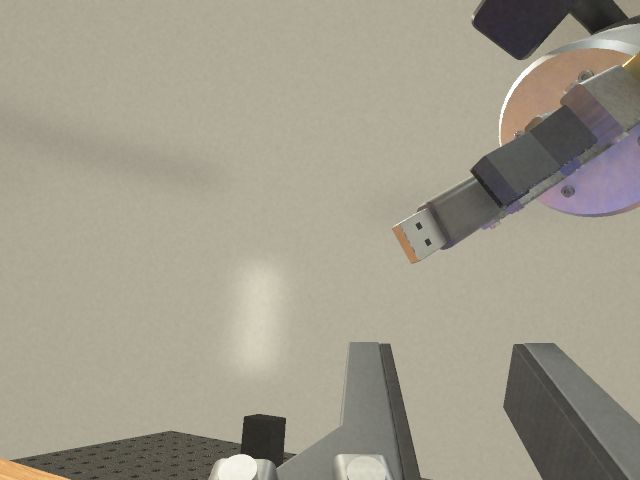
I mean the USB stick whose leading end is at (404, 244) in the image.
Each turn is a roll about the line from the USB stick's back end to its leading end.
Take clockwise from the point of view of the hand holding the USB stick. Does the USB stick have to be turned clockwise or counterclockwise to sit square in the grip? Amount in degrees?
Clockwise, 13°

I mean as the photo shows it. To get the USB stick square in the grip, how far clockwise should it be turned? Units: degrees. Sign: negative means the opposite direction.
-13

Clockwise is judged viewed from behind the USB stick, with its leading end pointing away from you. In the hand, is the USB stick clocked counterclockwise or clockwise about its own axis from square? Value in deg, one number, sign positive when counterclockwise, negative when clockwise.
+13
